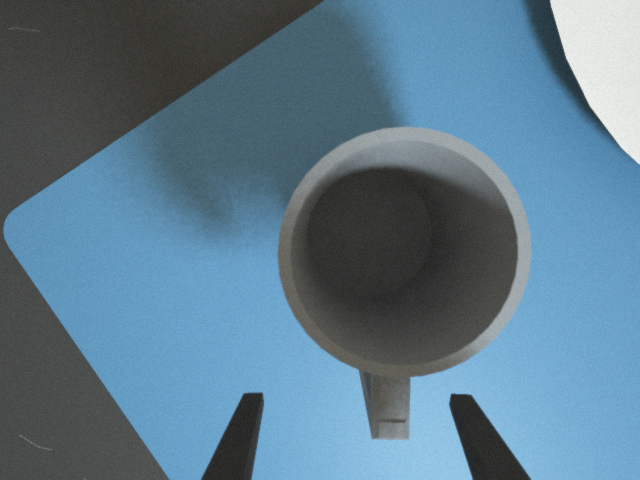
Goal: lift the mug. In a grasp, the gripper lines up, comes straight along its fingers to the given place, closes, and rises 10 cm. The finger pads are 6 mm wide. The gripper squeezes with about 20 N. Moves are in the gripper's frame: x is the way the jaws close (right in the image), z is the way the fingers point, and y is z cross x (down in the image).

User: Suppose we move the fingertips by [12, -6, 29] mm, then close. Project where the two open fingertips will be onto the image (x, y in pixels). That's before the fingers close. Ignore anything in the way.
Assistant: [302, 332] and [461, 333]

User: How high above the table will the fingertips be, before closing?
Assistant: 35 mm

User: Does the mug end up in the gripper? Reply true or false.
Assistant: true

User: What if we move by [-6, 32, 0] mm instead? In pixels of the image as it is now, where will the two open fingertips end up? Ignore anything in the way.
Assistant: [254, 456] and [423, 457]

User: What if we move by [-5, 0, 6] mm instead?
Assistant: [253, 383] and [431, 384]

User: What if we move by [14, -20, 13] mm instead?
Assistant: [304, 328] and [486, 328]
